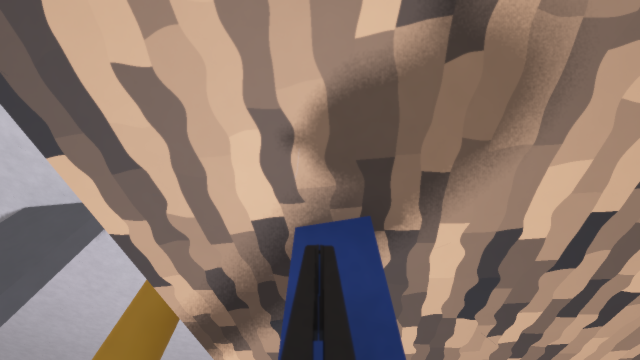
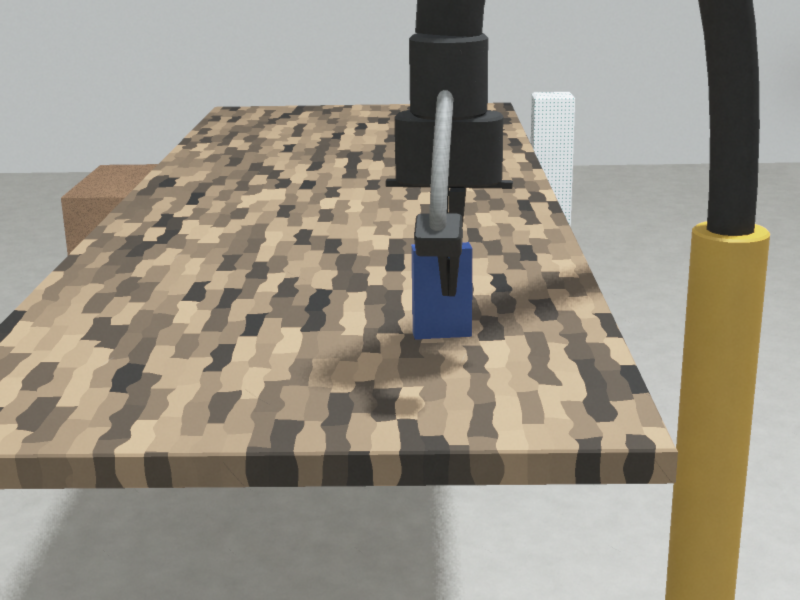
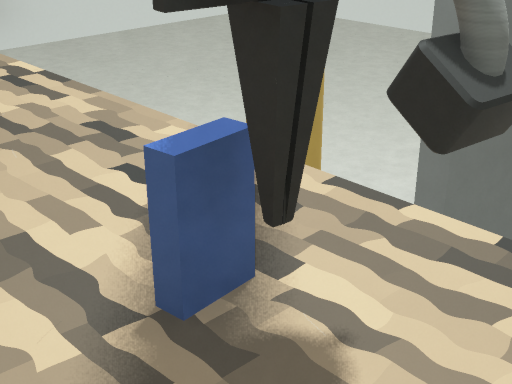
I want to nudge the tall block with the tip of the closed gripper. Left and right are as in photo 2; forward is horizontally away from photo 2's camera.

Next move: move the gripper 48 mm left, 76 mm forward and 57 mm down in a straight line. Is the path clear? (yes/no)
no
